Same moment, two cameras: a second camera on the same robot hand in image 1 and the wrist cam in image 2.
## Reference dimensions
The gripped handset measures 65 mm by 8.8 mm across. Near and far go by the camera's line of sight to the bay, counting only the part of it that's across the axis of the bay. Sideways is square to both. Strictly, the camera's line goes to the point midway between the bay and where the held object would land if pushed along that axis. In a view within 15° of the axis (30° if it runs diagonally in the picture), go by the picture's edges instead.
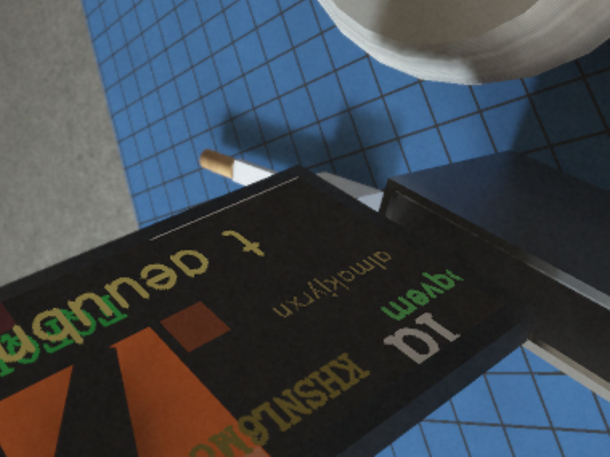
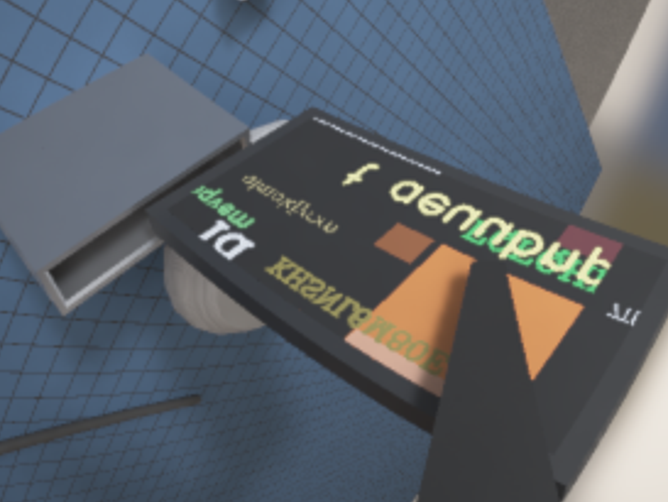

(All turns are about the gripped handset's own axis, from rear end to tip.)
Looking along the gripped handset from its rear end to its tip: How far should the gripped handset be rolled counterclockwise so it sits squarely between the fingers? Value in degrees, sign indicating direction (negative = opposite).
0
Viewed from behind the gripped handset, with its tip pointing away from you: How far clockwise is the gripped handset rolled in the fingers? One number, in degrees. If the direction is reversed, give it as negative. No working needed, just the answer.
0
